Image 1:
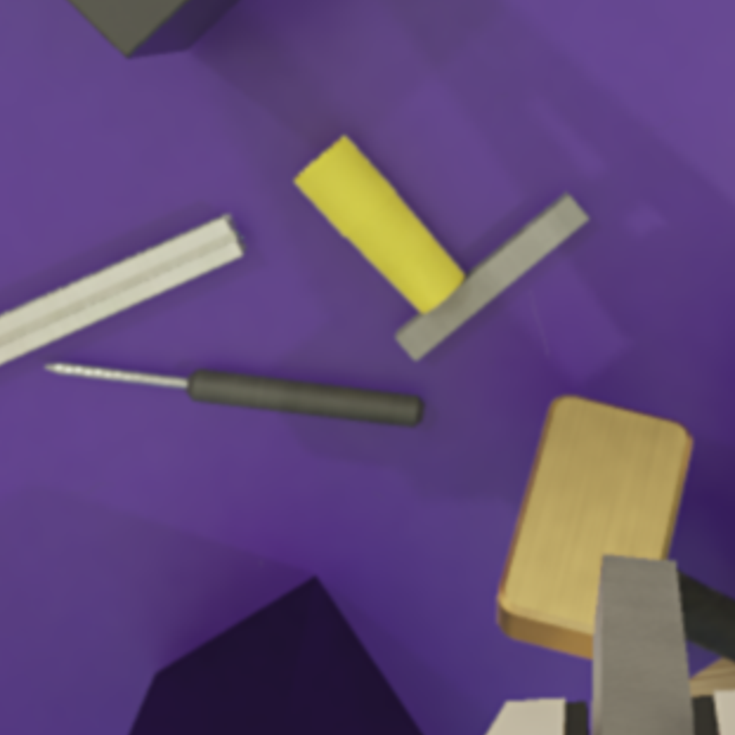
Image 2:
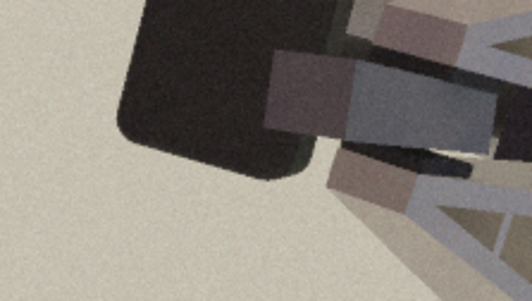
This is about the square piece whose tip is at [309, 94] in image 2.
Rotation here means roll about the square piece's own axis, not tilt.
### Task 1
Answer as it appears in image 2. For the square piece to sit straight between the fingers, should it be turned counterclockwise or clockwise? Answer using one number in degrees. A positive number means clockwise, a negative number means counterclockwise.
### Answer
+9
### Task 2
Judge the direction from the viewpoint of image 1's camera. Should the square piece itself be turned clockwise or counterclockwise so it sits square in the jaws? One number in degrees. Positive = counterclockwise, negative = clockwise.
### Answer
+9
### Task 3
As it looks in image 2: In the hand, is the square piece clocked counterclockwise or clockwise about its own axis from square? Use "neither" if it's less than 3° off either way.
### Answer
counterclockwise
